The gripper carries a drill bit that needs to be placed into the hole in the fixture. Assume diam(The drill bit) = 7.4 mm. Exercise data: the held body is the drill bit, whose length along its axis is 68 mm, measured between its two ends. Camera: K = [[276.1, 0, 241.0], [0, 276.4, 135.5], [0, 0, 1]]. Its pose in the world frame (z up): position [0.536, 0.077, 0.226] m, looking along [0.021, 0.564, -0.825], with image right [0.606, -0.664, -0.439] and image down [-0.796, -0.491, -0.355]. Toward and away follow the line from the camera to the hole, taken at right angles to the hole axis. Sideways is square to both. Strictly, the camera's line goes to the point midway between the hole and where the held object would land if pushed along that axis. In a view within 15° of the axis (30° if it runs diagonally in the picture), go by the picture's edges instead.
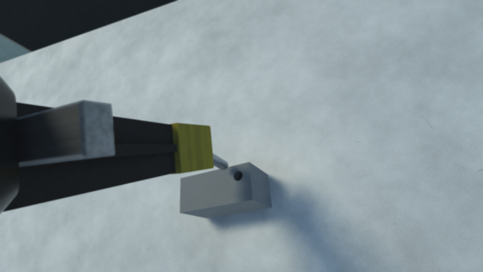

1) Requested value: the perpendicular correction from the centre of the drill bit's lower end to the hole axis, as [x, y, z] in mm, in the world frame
[0.0, -9.7, 0.0]

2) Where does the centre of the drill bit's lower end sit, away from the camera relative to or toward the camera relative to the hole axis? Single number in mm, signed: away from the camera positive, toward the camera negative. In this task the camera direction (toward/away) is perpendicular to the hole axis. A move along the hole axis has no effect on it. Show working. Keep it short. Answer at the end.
Leading end at (224, 165), hole at (237, 175)
Gap along the axis ≈ 8.8 mm
Pushed straight in, it lands at (229, 168)
Its miss has a component of 10.4 px away from the camera
Scale that way ≈ 1.09 px/mm
Offset = 10.4 / 1.09 = 9.5 mm
So: +9.5

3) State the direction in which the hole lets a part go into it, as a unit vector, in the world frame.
[0.00, 0.00, -1.00]

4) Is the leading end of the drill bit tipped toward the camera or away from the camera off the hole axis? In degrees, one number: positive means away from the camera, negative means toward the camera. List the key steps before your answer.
Leading end at (224, 165)
10 mm back along its center line: (218, 162)
If it were straight, that would be at (217, 162)
The difference has a component of 0.4 px toward the camera
At about 1.11 px/mm, that's 0.4 / 1.11 = 0.4 mm
Its rear end leans asin(0.4 / 10) = 2° that way, so its leading end points away from the camera
So: +2

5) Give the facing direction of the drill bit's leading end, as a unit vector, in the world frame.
[-0.02, 0.03, -1.00]
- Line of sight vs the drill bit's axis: 32 deg
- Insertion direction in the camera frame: [0.44, 0.36, 0.83]
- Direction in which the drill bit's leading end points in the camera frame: [0.41, 0.36, 0.84]
